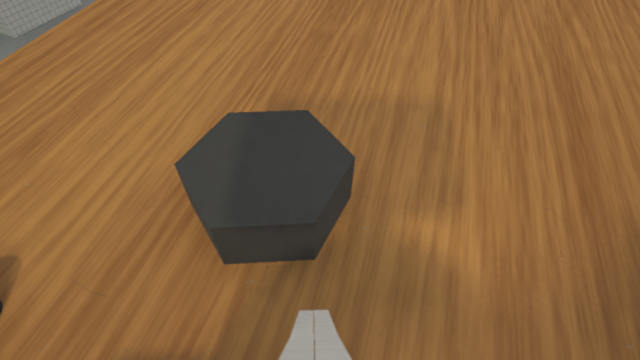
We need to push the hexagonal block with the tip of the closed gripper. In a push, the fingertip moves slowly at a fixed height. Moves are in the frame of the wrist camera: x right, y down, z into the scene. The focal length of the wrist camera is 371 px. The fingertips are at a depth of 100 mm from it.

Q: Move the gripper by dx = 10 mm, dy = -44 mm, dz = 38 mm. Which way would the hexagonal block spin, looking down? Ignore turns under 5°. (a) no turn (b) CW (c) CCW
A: c
